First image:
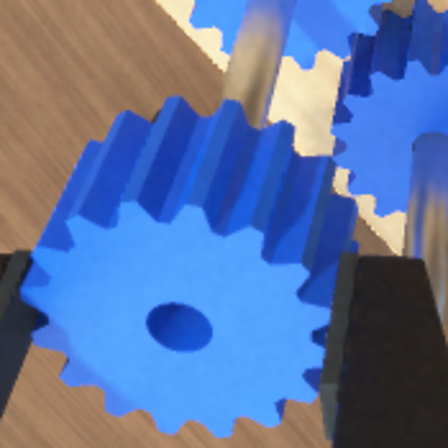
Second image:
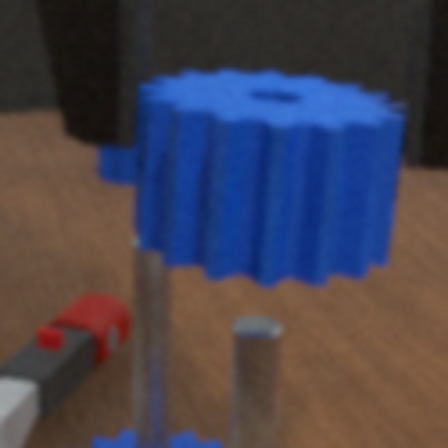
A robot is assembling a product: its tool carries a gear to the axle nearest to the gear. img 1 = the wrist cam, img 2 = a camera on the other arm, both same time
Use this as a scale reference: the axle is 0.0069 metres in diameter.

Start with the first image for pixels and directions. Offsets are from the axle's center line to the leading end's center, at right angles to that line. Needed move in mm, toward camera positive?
1.6 mm
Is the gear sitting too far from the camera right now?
Yes
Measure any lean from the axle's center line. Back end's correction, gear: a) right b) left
a
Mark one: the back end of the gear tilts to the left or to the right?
left
